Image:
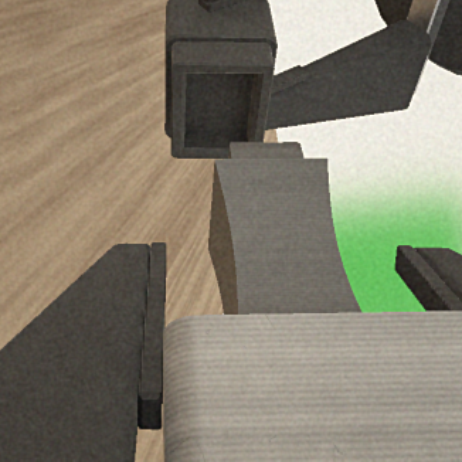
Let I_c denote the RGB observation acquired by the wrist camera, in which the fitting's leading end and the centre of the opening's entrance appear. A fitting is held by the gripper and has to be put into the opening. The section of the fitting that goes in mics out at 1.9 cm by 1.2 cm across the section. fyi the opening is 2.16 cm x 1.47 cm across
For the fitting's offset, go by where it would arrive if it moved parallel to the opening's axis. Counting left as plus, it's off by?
-6.4 mm
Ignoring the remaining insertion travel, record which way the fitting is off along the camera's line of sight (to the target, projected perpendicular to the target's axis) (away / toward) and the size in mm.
Toward, 5.0 mm
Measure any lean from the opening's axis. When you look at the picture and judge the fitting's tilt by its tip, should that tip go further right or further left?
The tip should go further right.
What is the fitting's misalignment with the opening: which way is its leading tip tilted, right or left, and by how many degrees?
Left, 2.0 degrees
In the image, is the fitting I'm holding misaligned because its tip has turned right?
No
